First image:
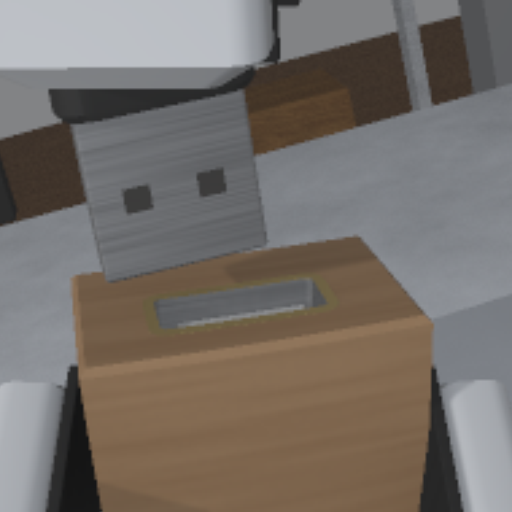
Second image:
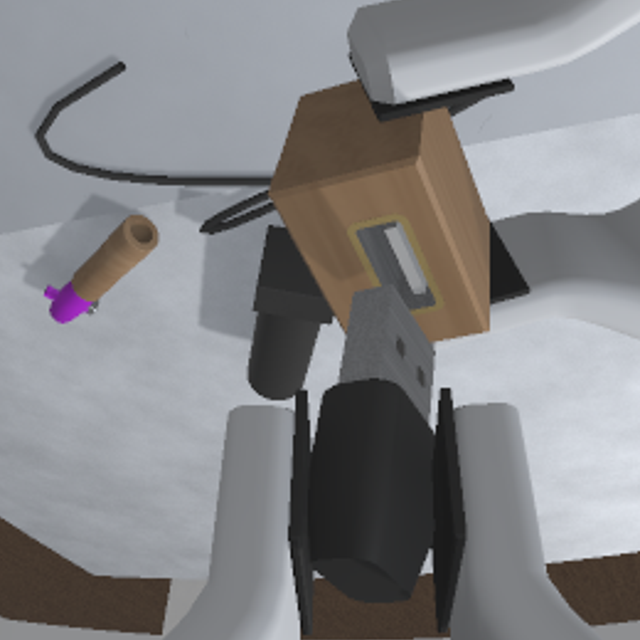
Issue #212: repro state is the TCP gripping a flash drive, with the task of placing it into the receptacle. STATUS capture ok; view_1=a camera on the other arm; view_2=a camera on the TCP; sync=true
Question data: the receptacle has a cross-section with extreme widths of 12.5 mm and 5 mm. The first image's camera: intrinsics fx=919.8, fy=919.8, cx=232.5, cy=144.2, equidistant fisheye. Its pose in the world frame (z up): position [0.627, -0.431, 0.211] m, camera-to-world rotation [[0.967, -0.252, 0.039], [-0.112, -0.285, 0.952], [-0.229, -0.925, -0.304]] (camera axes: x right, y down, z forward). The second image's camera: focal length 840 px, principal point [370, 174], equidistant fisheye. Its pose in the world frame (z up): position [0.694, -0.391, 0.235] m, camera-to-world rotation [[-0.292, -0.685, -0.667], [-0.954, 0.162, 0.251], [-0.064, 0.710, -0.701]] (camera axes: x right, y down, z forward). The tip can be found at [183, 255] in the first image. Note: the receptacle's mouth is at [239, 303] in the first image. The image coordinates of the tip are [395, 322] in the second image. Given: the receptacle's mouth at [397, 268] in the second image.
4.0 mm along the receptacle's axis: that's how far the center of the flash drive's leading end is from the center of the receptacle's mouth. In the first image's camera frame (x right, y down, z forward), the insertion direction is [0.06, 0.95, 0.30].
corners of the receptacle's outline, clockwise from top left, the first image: [152, 300], [311, 277], [329, 305], [160, 331]
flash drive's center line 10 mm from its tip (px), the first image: [158, 124]
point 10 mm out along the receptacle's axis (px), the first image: [230, 177]
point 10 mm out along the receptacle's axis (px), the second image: [388, 337]
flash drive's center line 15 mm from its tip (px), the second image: [380, 444]
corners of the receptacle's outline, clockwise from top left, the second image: [353, 230], [399, 219], [437, 304], [395, 313]
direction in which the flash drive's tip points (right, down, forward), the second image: [0.12, -0.66, 0.74]
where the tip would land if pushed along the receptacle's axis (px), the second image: [399, 295]
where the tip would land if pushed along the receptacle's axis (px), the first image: [187, 304]
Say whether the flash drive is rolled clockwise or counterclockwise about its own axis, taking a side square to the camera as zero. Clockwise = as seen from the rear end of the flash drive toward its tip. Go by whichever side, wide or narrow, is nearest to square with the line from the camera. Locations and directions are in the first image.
counterclockwise
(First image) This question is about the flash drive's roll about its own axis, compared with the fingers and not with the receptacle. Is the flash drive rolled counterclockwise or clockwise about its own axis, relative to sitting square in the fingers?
counterclockwise
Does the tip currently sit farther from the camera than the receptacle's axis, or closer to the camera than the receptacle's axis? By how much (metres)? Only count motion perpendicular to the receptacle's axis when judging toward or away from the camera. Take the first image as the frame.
0.0006 m farther
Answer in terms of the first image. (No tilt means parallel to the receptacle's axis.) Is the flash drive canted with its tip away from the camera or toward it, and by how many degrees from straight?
Tip toward the camera, 2°
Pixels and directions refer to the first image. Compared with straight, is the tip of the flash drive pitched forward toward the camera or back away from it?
The tip is pitched forward toward the camera.
